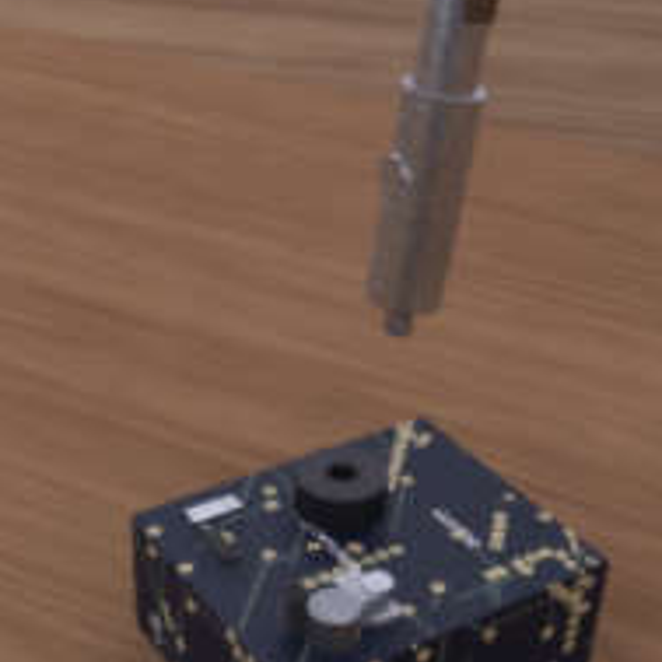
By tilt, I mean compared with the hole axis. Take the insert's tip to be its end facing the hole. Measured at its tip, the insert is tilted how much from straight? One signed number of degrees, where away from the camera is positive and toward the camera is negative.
-3°
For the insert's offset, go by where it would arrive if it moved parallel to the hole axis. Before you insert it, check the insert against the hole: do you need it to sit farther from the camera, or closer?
Closer
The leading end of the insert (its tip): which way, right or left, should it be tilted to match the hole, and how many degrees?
Right, 6°
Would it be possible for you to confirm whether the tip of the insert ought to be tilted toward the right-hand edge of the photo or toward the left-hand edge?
It ought to be tilted toward the right-hand edge.
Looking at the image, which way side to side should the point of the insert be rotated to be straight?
Right
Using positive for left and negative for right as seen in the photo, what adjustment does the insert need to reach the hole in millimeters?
+6 mm
